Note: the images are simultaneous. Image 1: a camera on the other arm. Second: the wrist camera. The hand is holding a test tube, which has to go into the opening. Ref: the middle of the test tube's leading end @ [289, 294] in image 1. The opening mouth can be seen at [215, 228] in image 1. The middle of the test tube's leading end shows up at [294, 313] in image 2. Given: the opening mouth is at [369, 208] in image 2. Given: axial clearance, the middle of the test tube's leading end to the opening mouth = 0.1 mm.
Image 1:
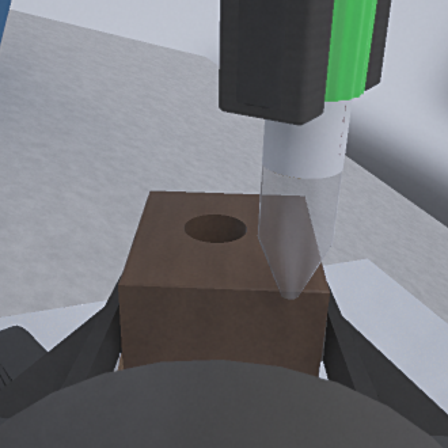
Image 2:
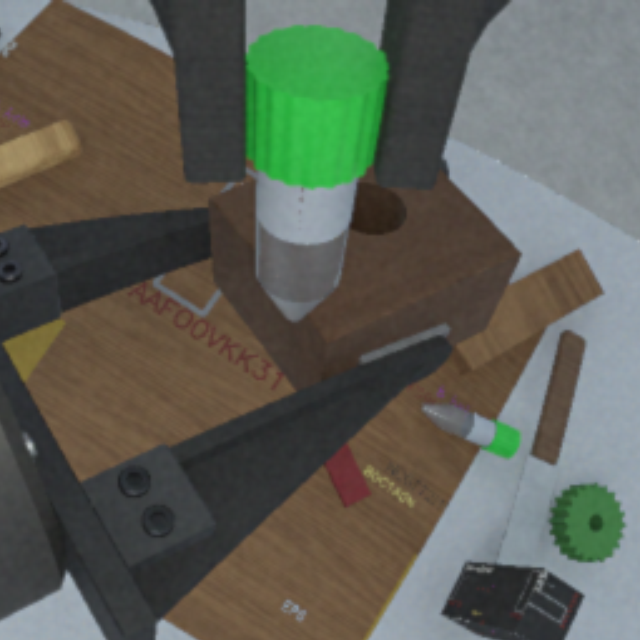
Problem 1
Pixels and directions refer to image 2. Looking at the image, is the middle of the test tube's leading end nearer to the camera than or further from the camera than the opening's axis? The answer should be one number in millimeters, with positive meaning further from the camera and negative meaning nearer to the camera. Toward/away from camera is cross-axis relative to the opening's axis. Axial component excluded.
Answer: -30
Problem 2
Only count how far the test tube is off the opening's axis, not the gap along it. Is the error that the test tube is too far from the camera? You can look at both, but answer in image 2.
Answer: No
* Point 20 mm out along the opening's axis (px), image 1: [217, 147]
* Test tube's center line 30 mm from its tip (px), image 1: [303, 147]
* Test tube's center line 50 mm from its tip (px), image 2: [314, 91]
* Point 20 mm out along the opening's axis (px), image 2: [383, 134]
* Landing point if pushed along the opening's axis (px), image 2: [294, 313]
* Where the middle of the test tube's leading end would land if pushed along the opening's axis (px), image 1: [289, 295]
